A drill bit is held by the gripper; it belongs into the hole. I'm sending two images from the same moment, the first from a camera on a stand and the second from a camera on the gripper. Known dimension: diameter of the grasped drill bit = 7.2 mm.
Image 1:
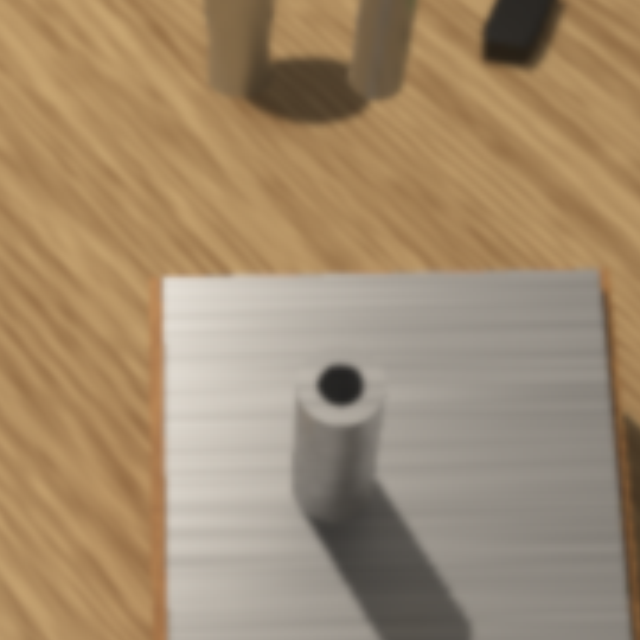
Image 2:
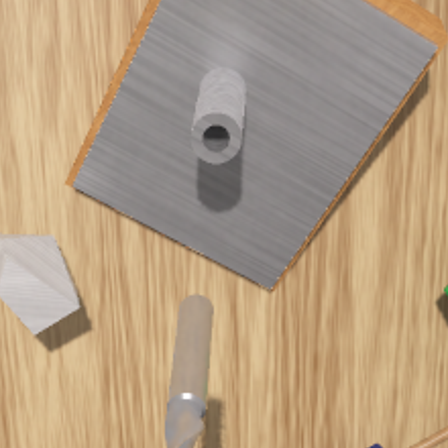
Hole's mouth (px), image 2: [216, 138]
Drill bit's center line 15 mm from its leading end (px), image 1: [386, 13]
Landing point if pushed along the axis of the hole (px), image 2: [218, 143]
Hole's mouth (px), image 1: [340, 385]
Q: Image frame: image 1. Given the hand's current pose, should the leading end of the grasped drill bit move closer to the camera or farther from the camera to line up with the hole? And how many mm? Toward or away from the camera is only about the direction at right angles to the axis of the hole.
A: Farther, 0.6 mm
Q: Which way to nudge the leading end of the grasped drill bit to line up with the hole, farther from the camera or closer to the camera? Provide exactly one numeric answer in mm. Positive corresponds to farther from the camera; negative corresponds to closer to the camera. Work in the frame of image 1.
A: 0.6
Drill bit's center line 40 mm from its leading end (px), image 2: [184, 429]
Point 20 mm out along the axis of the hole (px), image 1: [346, 325]
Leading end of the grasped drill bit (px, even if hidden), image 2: [196, 307]
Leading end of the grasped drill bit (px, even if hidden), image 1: [376, 79]
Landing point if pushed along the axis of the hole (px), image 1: [348, 389]
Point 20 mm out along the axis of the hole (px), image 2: [212, 168]
